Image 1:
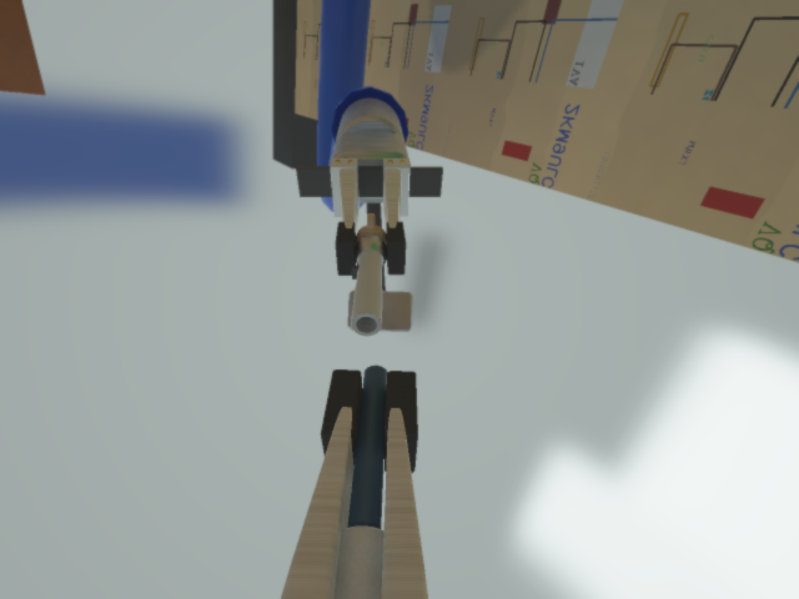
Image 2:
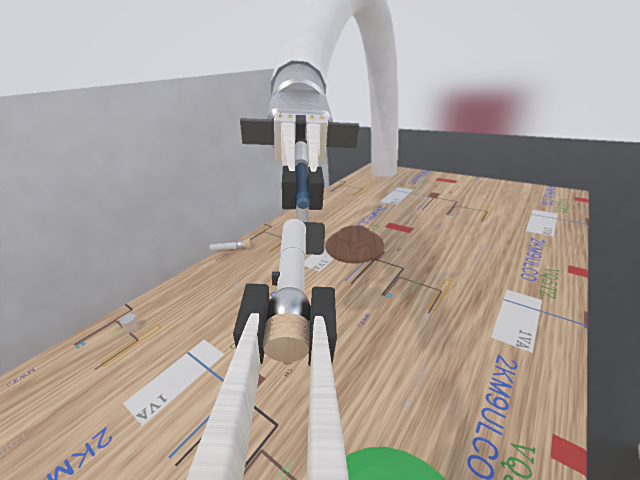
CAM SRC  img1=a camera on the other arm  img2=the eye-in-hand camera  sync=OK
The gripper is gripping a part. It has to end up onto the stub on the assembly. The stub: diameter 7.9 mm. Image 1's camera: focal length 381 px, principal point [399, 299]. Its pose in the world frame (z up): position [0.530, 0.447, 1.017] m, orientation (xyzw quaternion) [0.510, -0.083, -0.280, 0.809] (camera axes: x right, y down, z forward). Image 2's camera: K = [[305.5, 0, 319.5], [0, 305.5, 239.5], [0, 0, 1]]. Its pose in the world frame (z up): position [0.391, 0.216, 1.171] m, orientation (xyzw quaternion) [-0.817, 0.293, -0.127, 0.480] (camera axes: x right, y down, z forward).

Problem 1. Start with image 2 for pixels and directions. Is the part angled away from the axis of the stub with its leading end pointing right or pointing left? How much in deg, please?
Right, 2°
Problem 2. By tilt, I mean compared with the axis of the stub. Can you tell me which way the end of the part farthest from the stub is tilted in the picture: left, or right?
Left
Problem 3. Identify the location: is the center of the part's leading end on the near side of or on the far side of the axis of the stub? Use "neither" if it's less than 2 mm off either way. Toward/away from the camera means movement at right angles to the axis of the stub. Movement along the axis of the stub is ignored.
neither
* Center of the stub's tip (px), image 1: [376, 370]
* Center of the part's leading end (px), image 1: [366, 325]
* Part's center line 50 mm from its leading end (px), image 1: [370, 259]
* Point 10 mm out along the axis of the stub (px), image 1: [377, 348]
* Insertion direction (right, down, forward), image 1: [-0.01, 0.61, -0.79]
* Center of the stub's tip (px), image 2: [303, 204]
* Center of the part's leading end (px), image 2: [294, 227]
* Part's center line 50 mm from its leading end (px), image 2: [289, 300]
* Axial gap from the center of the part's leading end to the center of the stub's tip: 23.4 mm
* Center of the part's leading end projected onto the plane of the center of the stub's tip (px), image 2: [294, 203]
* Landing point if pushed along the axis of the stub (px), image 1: [361, 371]
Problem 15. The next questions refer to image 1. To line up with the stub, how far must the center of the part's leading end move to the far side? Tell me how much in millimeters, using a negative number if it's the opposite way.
-1.0
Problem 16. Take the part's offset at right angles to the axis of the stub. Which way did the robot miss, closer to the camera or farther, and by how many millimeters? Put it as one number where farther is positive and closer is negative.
+1.0 mm
